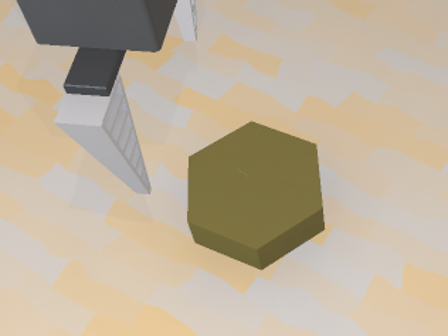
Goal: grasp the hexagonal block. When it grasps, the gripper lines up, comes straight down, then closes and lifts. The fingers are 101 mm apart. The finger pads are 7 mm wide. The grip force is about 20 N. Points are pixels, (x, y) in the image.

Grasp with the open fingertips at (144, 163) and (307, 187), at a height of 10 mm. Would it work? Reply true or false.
false
